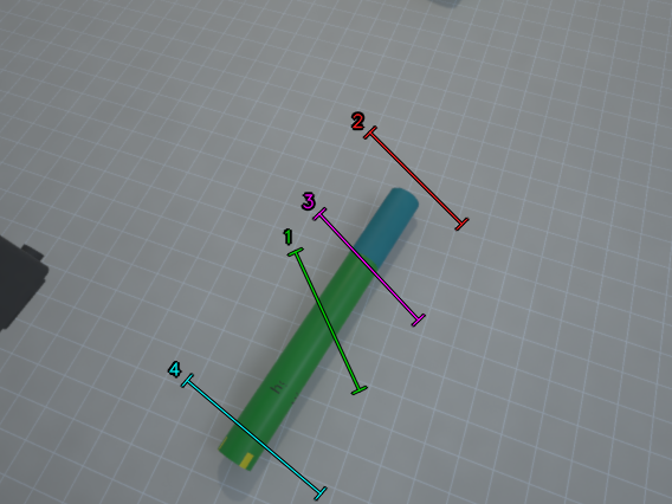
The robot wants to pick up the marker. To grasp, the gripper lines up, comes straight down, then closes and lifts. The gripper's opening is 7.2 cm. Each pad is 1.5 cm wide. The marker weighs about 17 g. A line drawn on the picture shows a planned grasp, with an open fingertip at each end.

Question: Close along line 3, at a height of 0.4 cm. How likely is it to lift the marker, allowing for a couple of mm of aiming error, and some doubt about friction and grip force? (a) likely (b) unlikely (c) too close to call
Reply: a
